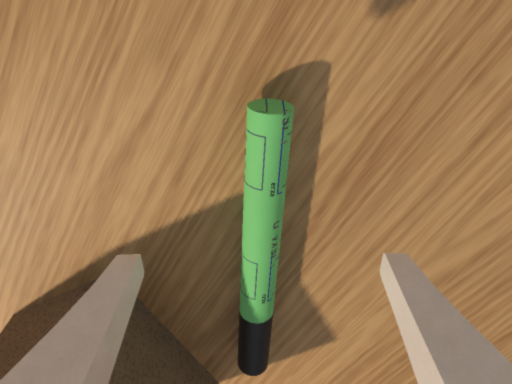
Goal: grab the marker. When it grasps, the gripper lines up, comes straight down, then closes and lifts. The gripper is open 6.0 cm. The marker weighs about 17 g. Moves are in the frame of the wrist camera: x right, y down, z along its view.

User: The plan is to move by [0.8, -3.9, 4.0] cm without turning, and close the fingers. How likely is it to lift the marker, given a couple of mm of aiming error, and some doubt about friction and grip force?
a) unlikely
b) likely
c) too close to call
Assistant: b

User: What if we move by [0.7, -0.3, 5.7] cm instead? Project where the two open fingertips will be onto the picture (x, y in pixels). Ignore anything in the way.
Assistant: [202, 229] and [353, 228]

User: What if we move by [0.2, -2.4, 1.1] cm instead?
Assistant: [160, 171] and [375, 170]

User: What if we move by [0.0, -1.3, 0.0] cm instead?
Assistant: [142, 210] and [381, 209]

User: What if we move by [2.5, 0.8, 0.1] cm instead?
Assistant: [242, 293] and [481, 292]

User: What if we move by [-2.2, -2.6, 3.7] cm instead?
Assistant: [110, 168] and [282, 167]

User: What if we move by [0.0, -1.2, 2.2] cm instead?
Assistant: [163, 210] and [358, 209]

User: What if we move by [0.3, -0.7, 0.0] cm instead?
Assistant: [156, 236] and [395, 235]

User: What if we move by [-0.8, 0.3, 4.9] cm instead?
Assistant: [160, 248] and [319, 247]
